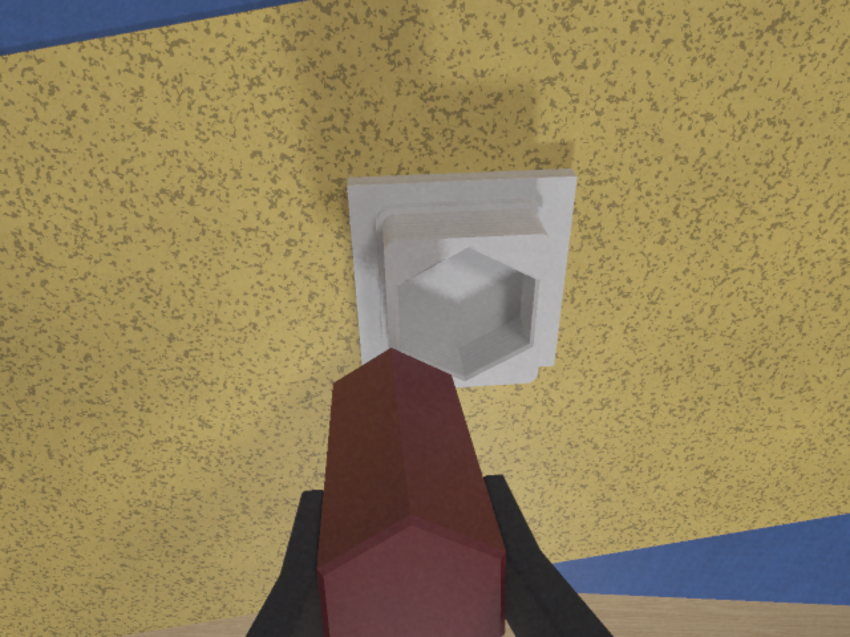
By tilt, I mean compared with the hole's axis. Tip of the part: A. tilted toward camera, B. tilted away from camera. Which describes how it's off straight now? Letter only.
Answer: B
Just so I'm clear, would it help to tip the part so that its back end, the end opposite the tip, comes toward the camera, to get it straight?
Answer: No
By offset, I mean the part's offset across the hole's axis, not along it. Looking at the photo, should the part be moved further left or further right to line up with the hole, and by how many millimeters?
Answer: Further right, 25 mm
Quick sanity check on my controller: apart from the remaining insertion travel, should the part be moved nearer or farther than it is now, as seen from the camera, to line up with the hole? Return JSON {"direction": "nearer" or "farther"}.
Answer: {"direction": "nearer"}
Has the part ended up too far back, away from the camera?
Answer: Yes
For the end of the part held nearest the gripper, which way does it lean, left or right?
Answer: right
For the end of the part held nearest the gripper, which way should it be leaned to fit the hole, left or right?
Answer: left
